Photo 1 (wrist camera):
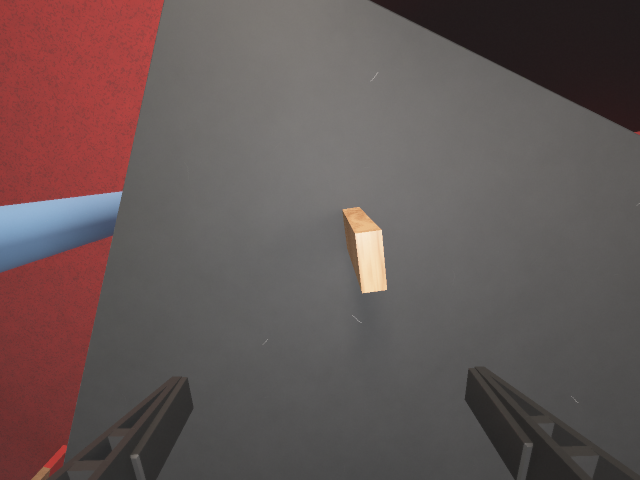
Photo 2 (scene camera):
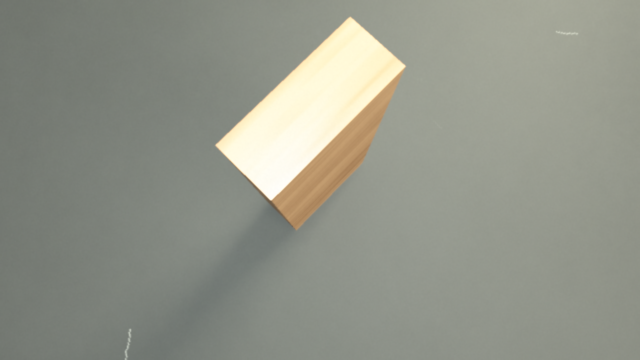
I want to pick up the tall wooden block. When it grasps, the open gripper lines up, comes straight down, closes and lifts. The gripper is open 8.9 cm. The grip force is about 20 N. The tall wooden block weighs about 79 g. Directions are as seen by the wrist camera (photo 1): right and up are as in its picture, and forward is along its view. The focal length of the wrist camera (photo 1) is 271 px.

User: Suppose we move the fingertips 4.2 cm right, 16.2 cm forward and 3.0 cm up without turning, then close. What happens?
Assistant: It's held firmly, and lifts cleanly.

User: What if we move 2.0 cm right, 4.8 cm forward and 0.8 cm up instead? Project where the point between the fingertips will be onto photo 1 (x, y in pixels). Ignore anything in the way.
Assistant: [365, 320]

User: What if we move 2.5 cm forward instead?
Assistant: [326, 355]
